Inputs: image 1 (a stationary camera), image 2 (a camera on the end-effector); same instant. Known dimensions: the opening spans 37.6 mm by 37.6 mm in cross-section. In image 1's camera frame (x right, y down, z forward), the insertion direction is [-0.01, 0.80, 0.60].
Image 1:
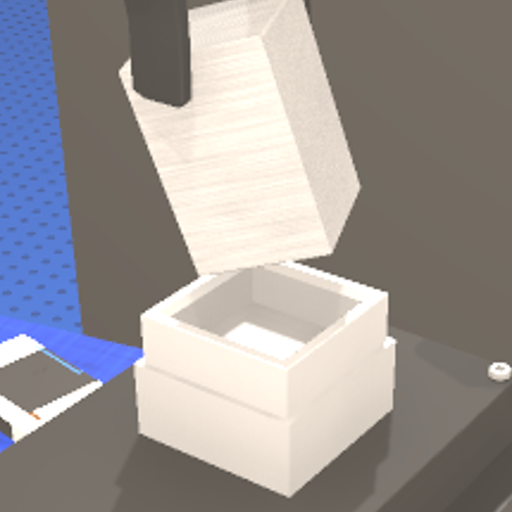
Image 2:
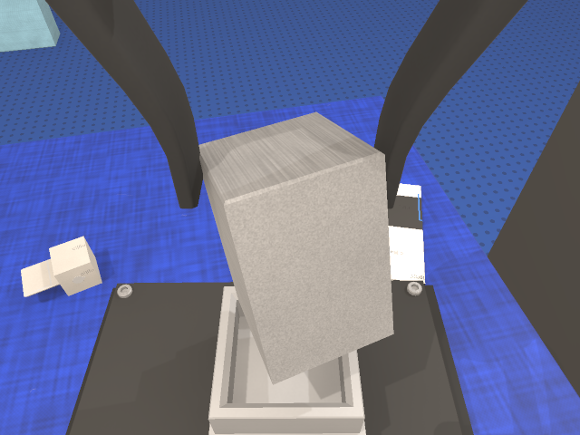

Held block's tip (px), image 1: [282, 232]
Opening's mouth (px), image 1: [266, 303]
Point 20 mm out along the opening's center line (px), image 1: [265, 236]
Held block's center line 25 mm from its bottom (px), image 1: [252, 146]
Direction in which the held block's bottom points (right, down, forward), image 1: [0.30, 0.79, 0.54]
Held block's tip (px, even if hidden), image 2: [309, 317]
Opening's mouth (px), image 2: [286, 344]
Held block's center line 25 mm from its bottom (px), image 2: [298, 253]
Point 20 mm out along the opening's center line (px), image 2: [285, 314]
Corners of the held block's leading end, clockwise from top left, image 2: [241, 302], [336, 267], [390, 335], [274, 383]
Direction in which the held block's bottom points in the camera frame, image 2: [0.16, 0.85, 0.51]
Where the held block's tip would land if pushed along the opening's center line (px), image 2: [308, 343]
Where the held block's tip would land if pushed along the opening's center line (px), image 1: [282, 292]
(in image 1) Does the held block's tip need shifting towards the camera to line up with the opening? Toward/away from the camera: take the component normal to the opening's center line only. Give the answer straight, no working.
Yes
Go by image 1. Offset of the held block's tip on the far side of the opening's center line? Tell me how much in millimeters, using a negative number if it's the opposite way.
6.2
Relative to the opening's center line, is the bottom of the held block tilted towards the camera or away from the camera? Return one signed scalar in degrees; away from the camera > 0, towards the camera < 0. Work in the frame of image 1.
-2
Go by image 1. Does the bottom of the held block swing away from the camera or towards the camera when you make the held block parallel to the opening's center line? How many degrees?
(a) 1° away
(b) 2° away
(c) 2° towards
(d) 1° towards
b
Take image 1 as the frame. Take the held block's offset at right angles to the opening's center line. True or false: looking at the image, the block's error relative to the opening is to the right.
True
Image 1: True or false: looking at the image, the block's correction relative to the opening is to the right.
False
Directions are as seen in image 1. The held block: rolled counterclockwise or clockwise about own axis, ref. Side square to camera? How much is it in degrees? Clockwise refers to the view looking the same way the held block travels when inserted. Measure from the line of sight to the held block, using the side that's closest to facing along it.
22° clockwise
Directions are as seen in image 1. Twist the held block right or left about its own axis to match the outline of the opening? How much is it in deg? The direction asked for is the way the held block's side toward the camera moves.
21° left
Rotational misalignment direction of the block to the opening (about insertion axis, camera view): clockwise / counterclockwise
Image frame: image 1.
counterclockwise
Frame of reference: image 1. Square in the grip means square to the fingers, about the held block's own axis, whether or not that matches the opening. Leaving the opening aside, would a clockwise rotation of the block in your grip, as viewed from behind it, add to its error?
No
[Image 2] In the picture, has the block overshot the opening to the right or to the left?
It has overshot to the right.
